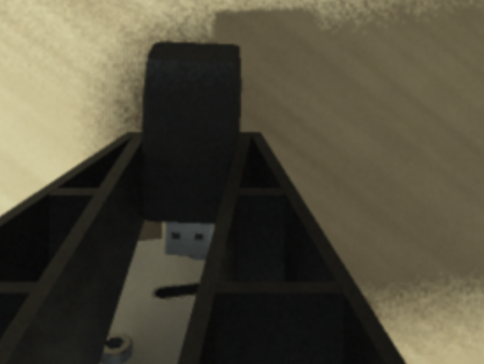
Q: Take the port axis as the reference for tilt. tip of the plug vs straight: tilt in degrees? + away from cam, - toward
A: +2.5°
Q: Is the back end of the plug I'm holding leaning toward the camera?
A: Yes.
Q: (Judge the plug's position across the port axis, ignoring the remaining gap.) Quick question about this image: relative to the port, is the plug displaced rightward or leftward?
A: It's displaced rightward.
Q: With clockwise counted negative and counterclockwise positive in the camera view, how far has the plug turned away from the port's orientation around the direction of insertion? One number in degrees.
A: -12.6°
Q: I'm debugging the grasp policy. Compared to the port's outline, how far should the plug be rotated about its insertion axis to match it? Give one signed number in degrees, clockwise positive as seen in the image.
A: -12.6°
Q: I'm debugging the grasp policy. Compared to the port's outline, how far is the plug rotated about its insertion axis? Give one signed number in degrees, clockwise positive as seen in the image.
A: 12.6°
